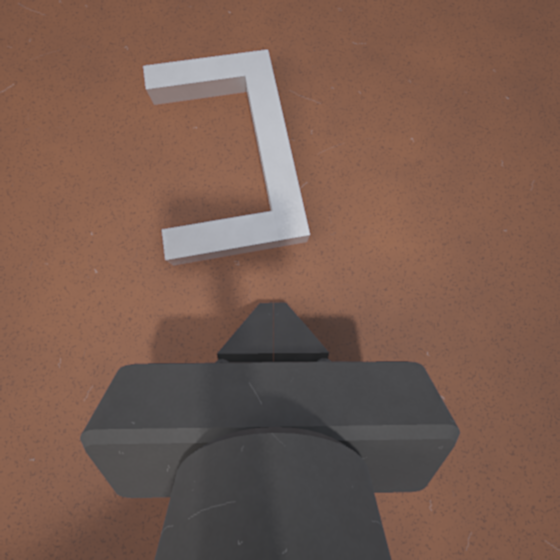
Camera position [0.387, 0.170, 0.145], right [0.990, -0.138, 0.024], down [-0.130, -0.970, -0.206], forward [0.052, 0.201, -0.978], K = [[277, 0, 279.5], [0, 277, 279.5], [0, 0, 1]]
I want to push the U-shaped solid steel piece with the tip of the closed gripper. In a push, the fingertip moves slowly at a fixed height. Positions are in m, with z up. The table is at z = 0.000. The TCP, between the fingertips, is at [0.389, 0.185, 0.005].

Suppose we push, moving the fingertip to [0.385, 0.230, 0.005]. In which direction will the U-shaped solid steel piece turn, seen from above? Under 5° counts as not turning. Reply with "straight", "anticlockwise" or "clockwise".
straight
